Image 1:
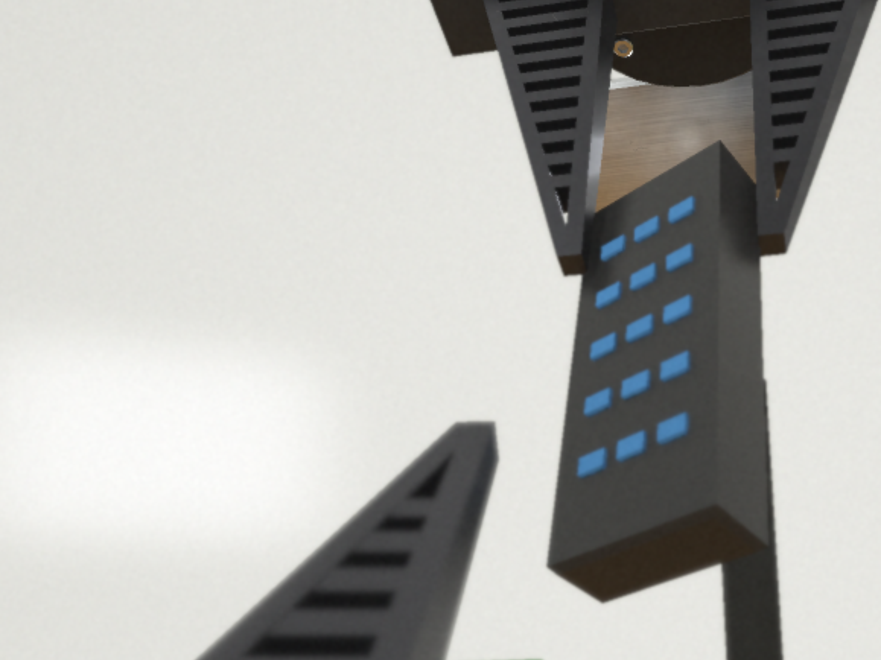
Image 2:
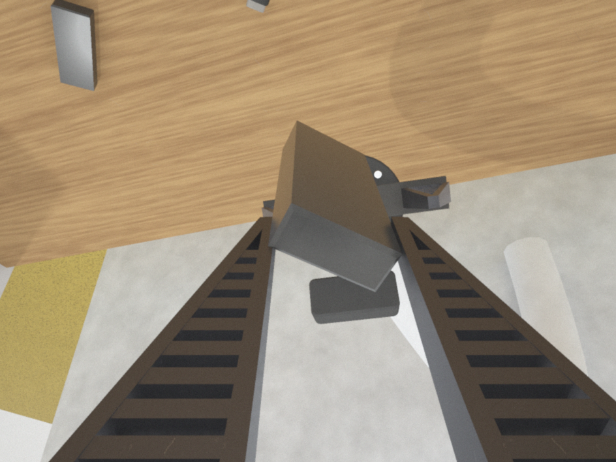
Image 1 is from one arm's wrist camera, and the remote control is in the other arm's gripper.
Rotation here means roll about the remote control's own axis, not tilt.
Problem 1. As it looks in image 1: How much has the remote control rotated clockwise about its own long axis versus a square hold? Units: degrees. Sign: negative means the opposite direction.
-27

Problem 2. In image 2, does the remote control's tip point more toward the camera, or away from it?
away

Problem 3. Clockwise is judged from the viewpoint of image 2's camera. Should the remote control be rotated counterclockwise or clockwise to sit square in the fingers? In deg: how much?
counterclockwise, 27°
